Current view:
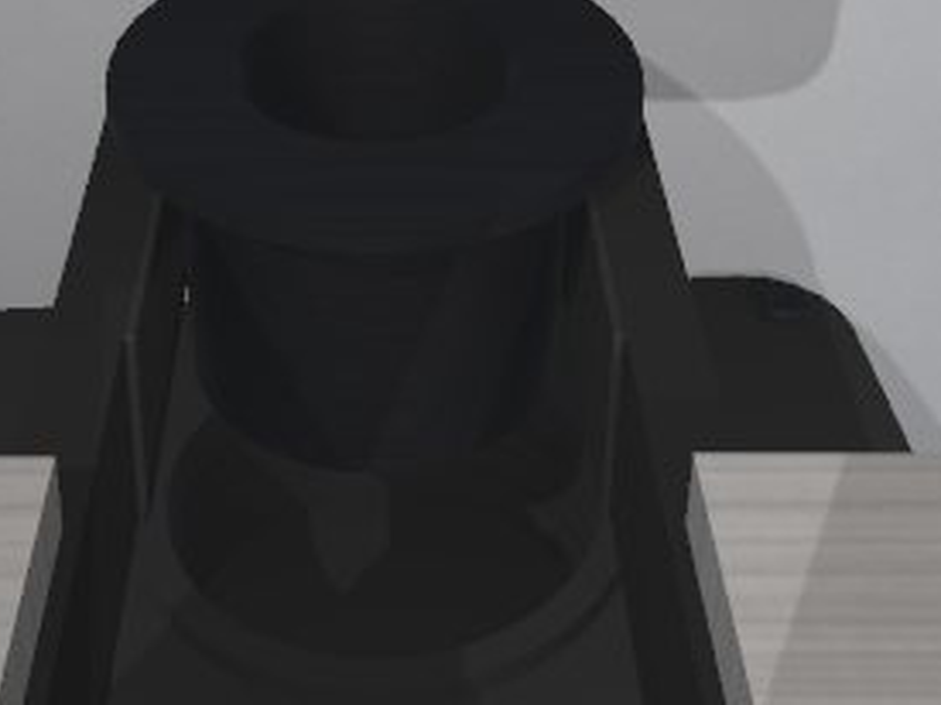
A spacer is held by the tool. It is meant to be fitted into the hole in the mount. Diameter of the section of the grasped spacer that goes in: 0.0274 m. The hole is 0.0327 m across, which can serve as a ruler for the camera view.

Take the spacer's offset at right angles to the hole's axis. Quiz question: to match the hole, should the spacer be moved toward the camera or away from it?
Toward it
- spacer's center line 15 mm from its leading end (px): (374, 172)
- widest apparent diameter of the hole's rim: 438 px
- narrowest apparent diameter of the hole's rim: 309 px
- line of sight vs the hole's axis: 48°
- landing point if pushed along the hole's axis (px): (378, 440)
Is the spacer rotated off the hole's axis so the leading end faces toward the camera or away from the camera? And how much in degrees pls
4° away
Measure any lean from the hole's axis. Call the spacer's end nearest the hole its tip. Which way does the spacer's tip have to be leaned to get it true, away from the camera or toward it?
Toward
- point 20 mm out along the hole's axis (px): (374, 257)
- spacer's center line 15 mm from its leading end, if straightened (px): (366, 165)
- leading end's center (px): (374, 337)
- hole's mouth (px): (383, 483)
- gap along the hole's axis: 0.97 cm
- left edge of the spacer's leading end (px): (192, 340)
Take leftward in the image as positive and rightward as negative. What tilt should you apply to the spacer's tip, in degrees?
-2°
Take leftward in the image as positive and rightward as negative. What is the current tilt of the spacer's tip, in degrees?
2°
